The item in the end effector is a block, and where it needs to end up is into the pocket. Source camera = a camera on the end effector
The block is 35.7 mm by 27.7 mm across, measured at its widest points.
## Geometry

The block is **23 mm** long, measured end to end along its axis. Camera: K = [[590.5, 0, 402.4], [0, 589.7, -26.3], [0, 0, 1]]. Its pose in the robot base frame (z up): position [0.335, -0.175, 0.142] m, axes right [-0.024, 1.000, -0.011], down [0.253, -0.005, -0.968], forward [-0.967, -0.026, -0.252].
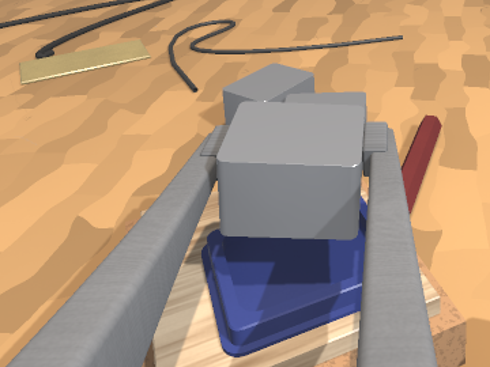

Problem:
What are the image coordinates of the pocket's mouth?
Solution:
[303, 248]

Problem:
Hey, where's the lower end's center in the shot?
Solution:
[296, 201]

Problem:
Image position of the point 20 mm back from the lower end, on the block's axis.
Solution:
[296, 140]

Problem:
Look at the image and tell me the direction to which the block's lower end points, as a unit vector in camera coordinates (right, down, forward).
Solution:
[-0.06, 0.94, 0.33]

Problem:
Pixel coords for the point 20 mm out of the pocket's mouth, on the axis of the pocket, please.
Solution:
[299, 186]

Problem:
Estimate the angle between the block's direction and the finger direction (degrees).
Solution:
85 degrees

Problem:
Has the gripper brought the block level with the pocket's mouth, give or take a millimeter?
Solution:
no

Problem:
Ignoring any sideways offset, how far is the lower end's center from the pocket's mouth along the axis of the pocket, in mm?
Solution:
13.9 mm

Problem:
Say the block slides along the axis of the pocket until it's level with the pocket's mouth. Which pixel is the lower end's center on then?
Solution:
[298, 243]

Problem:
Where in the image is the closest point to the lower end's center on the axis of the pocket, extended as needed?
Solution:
[300, 205]

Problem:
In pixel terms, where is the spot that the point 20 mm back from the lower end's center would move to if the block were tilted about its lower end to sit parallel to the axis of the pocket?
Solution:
[291, 136]

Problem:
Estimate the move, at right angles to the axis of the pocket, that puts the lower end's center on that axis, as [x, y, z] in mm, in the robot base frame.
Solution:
[1.9, 1.7, 0.0]

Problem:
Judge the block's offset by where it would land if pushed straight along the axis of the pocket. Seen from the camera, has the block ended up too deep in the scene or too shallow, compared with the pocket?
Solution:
Too deep

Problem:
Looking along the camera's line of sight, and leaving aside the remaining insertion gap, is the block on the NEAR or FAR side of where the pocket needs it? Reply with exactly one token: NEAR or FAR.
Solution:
FAR

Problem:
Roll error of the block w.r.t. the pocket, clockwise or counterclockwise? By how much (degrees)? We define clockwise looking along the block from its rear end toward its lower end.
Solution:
clockwise, 25 degrees

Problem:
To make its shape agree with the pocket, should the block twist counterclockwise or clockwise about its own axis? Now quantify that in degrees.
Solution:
counterclockwise, 25 degrees

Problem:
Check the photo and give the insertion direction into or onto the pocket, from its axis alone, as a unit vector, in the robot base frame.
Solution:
[0.00, 0.00, -1.00]

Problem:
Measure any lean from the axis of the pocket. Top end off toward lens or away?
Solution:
toward

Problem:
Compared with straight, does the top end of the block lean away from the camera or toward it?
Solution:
toward

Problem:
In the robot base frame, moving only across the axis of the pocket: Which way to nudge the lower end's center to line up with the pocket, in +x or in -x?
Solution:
+x

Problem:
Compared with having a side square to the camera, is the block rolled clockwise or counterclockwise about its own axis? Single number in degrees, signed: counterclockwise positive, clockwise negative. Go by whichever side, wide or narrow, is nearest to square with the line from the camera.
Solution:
-8

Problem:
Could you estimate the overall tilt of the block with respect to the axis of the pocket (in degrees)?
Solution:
6 degrees
